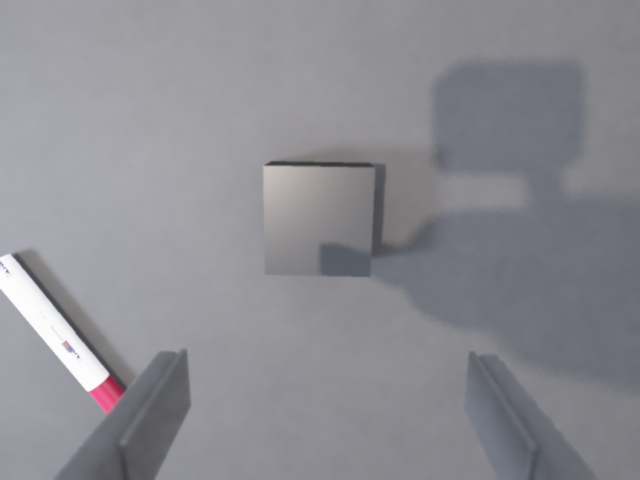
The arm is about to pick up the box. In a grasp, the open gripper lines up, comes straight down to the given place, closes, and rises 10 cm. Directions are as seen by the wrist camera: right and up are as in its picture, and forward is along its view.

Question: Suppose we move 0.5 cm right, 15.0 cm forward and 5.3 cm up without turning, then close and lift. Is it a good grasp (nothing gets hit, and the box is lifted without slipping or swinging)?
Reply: No.

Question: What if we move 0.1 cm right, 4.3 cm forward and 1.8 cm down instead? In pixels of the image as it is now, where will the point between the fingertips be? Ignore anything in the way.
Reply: [327, 393]

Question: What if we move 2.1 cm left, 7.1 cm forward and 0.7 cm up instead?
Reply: [273, 307]
